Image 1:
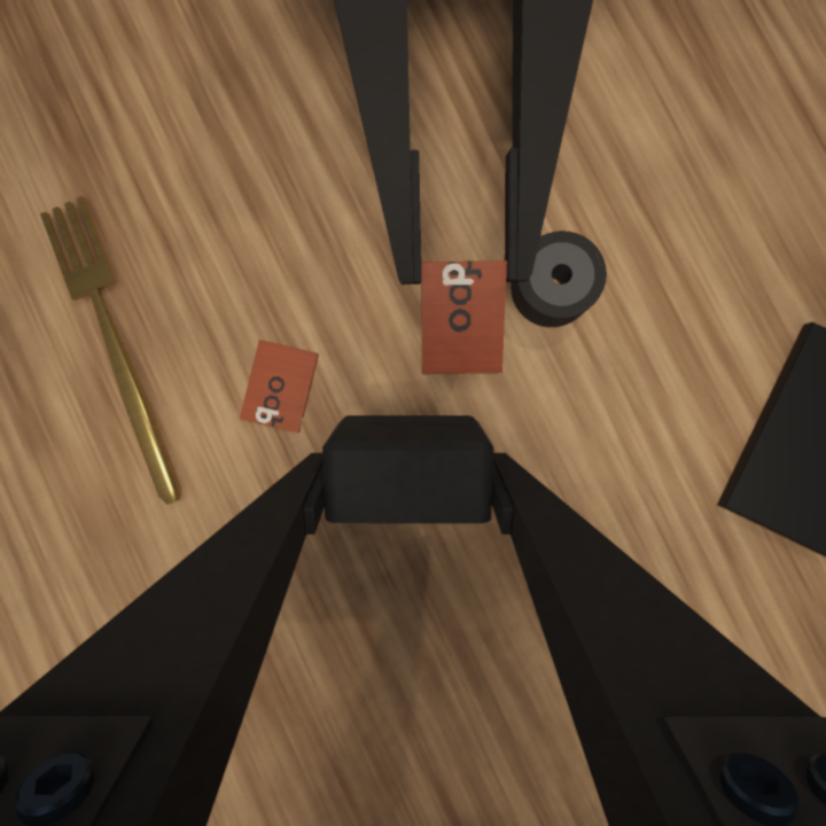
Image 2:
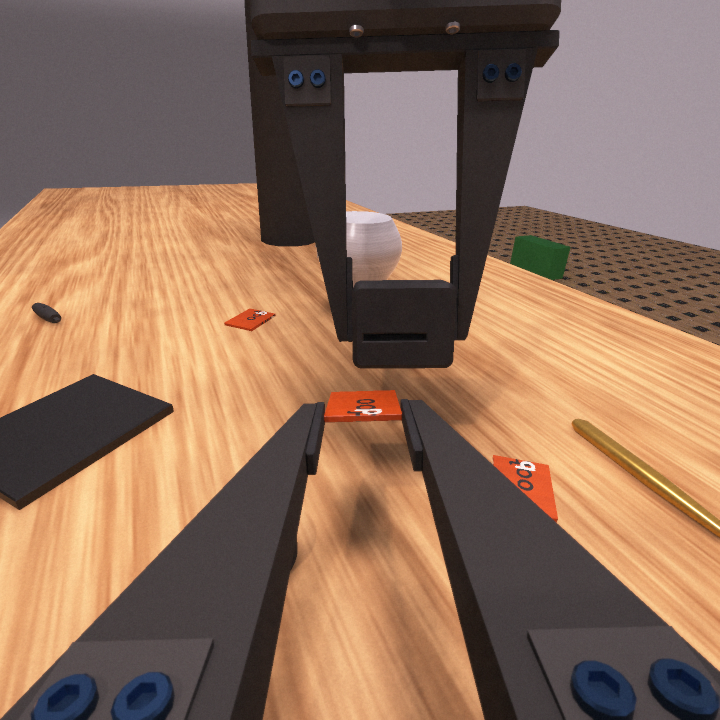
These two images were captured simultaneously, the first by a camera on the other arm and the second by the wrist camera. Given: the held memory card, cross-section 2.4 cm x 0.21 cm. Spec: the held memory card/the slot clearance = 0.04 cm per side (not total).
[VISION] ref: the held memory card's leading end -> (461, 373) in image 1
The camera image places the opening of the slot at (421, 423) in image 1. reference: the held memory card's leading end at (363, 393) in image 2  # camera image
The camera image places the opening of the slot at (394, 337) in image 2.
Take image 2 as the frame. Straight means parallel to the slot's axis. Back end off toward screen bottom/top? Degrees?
Toward screen top, 5°
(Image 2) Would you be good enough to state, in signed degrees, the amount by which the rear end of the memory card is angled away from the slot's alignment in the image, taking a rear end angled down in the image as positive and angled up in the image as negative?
-5°
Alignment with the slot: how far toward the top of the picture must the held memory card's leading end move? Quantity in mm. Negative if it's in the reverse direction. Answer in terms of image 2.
19.5
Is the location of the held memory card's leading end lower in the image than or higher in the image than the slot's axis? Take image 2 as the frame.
lower
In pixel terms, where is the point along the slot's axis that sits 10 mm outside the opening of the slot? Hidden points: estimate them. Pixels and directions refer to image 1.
(421, 386)
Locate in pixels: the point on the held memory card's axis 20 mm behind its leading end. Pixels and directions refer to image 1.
(462, 304)
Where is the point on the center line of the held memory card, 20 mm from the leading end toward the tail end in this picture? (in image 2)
(363, 407)
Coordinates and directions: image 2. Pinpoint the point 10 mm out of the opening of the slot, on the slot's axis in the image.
(396, 342)
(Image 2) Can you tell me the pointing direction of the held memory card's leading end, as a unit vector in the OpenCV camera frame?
[0.02, -0.18, 0.98]
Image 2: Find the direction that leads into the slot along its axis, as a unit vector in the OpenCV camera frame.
[0.03, -0.26, 0.97]
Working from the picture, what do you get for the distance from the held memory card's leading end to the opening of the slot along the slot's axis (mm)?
11.2
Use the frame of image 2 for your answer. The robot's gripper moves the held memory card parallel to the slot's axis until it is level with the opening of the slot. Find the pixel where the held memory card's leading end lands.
(363, 384)
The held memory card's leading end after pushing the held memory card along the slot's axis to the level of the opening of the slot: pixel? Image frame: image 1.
(460, 410)
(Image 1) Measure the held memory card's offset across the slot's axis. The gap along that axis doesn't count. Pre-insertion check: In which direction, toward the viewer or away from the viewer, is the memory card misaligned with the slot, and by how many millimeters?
Away from the viewer, 20.1 mm
